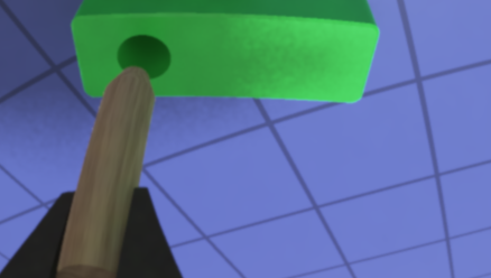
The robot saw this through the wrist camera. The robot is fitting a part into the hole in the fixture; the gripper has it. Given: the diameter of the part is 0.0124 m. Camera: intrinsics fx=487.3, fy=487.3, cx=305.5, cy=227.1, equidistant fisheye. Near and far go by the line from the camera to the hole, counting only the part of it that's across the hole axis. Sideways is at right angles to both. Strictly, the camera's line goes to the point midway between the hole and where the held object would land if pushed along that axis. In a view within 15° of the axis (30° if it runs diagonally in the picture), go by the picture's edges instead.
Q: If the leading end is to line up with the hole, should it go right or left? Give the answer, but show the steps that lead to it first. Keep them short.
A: Leading end at (134, 78), hole at (143, 57)
Gap along the axis ≈ 8.8 mm
Pushed straight in, it lands at (140, 57)
Its miss has a component of 3.4 px left
Scale that way ≈ 3.77 px/mm
Offset = 3.4 / 3.77 = 0.9 mm
Answer: Right
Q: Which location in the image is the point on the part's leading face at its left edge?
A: (120, 75)
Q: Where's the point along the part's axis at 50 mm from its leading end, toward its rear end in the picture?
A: (95, 251)
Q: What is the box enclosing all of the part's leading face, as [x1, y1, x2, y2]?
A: [120, 66, 148, 89]
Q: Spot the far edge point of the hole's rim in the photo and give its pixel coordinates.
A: (138, 78)
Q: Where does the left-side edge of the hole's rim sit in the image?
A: (117, 51)
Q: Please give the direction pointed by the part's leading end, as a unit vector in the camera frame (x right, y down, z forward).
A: [-0.08, -0.82, 0.57]
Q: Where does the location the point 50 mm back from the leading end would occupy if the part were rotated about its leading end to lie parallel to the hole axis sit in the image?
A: (96, 251)
